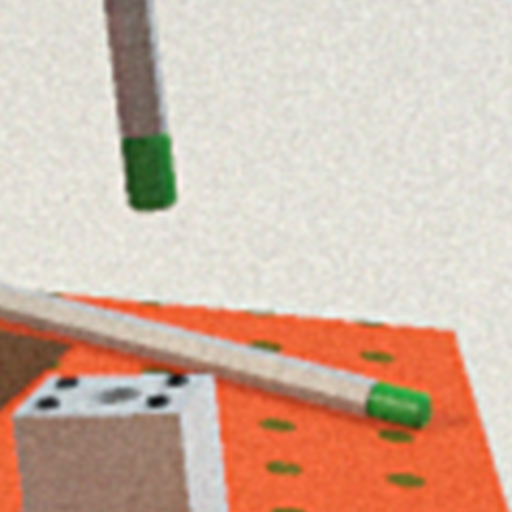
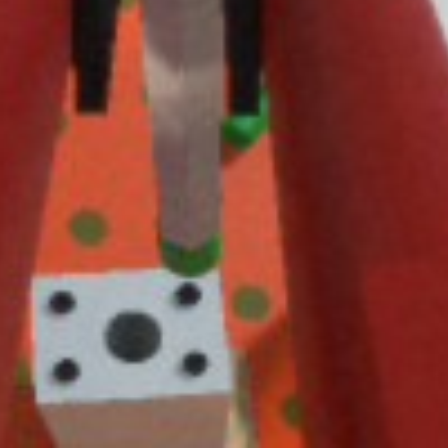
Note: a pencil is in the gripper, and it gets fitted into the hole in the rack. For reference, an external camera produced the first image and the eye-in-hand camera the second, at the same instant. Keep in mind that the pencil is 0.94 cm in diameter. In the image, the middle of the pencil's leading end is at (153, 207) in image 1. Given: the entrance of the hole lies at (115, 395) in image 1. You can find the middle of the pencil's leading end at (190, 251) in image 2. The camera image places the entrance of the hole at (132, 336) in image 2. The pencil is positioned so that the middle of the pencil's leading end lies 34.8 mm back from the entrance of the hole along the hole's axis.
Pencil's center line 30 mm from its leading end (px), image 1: (134, 47)
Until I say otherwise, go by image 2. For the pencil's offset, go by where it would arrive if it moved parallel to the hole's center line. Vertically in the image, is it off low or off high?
High
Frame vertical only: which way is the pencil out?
Toward the top
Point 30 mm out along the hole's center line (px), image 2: (125, 290)
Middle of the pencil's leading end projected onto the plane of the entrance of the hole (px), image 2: (190, 309)
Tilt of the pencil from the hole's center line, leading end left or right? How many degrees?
Right, 0.8°
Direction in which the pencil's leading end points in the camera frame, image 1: [0.15, 0.96, 0.25]
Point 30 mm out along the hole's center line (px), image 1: (97, 240)
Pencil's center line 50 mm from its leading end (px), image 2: (184, 125)
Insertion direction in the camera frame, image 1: [0.14, 0.95, 0.26]
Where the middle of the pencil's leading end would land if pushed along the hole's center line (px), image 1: (173, 387)
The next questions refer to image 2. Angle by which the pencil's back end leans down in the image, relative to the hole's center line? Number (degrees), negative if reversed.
-0.6
